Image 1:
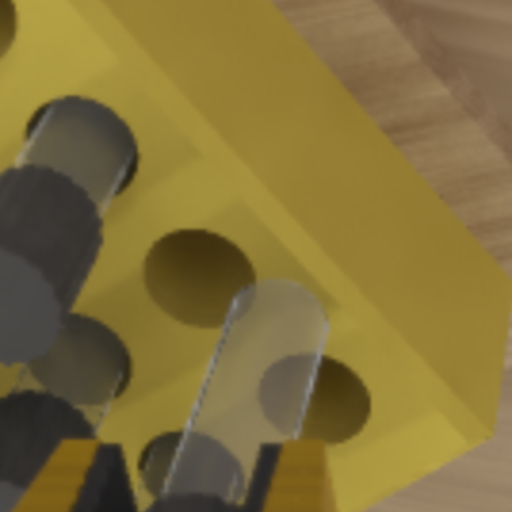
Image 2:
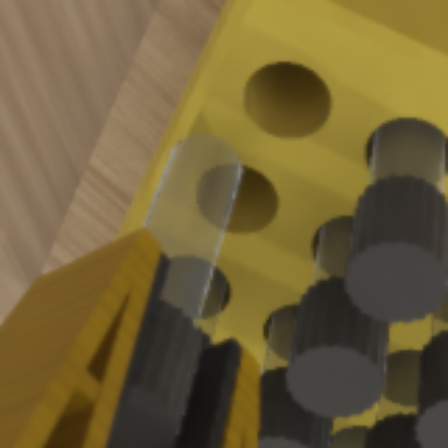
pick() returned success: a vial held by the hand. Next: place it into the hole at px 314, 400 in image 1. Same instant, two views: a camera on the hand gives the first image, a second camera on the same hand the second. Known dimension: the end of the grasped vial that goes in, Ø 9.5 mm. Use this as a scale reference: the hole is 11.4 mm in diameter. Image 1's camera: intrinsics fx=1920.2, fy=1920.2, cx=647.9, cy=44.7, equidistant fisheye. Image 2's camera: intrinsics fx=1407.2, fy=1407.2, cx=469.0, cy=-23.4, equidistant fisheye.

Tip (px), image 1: [280, 317]
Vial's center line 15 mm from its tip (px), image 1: [250, 408]
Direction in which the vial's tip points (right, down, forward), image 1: [0.01, -0.41, 0.91]
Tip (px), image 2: [206, 162]
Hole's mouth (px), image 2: [287, 101]
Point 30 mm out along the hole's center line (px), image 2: [253, 238]
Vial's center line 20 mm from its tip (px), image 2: [175, 255]
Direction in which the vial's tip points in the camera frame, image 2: [0.03, -0.43, 0.90]
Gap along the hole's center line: 3.9 mm
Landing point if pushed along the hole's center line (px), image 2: [211, 145]
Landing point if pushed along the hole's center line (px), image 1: [287, 295]

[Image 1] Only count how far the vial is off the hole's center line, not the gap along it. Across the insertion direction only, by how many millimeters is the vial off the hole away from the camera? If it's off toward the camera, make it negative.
-11.3 mm

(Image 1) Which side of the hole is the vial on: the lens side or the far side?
the lens side

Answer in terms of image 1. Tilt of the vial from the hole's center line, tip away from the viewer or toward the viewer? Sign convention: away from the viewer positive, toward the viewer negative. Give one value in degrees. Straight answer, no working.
1

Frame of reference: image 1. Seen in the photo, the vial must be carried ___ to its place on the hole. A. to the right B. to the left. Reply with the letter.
A

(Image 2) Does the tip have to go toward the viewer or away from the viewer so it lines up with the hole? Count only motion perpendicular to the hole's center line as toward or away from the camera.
Toward

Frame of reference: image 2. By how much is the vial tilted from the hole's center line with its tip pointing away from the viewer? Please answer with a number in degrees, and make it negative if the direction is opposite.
-1
